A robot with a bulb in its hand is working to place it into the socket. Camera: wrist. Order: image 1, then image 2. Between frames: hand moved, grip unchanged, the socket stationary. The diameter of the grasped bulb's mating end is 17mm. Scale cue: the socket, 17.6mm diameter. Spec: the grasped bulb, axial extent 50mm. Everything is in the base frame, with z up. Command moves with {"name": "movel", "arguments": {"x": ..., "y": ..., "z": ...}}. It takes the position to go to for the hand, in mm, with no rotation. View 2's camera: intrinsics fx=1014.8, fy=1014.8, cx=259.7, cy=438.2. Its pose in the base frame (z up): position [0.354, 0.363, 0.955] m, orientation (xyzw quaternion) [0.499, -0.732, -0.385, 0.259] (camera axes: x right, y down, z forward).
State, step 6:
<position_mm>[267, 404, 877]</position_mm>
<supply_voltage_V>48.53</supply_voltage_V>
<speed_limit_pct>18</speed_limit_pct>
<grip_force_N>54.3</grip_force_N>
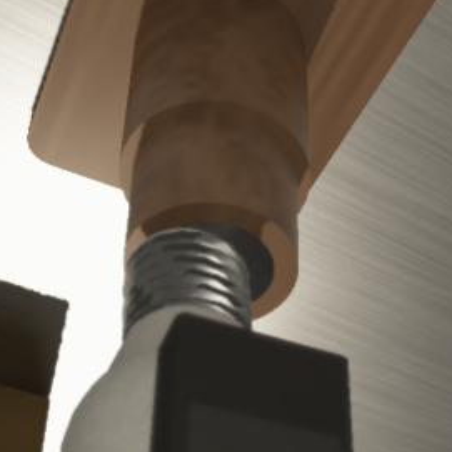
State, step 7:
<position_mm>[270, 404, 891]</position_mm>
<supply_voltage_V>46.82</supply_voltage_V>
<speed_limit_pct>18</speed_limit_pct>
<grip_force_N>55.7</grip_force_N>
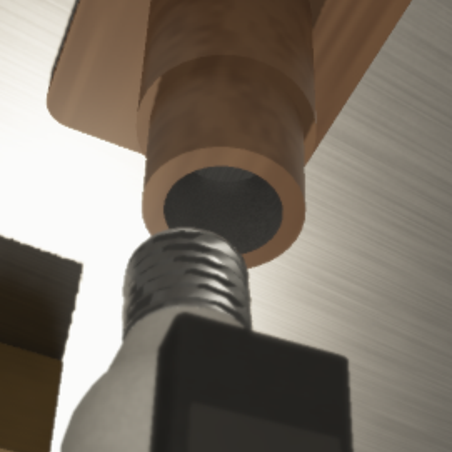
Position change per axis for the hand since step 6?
[3, 0, 14]

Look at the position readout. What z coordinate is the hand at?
891
